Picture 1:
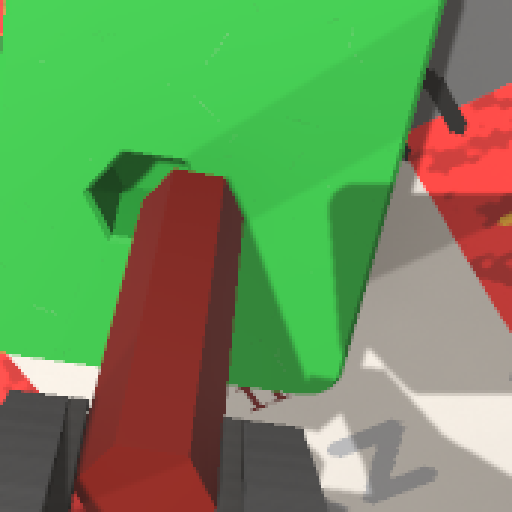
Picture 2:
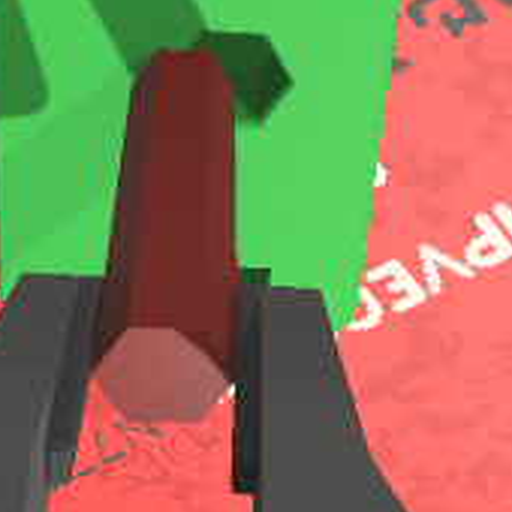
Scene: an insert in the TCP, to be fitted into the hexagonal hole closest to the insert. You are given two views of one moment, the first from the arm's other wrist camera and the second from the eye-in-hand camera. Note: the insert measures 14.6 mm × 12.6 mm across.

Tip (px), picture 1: [193, 209]
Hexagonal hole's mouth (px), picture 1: [147, 201]
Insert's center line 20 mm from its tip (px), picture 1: [176, 305]
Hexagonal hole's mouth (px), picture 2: [230, 79]
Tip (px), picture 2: [183, 87]
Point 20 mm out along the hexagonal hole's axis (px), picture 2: [224, 173]
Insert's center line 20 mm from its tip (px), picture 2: [176, 184]
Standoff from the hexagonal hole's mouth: 1.4 mm
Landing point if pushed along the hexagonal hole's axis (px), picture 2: [183, 81]
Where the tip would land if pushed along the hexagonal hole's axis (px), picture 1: [193, 203]

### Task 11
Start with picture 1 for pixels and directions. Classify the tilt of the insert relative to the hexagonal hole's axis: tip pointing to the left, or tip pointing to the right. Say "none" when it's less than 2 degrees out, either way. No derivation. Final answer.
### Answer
Right

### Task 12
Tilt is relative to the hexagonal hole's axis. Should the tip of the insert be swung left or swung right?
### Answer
It should be swung left.

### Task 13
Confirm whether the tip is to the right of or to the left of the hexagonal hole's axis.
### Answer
Right

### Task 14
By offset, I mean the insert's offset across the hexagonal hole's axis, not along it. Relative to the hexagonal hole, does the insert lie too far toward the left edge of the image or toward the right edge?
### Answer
It lies too far toward the right edge.

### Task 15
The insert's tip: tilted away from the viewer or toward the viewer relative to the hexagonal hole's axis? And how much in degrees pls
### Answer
0 degrees
